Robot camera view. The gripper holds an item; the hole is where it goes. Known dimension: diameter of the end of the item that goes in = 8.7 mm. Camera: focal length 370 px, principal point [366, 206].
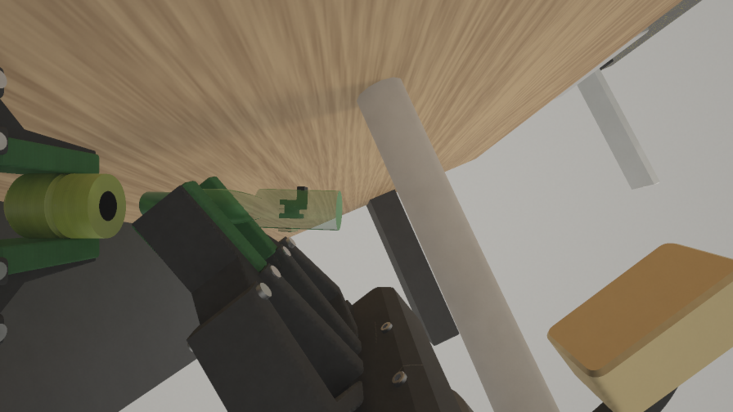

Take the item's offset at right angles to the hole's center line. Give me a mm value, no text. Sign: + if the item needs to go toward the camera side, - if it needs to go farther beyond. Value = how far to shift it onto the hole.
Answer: 3.2
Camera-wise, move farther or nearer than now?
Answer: Nearer
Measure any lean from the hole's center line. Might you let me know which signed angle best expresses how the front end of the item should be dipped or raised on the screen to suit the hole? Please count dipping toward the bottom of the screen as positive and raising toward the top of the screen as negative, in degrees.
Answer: +2°
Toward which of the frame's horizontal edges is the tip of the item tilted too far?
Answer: Toward the top edge
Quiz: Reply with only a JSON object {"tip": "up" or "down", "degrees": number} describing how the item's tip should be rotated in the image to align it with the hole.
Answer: {"tip": "down", "degrees": 2}
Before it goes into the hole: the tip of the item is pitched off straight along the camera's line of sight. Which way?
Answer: Away from the lens
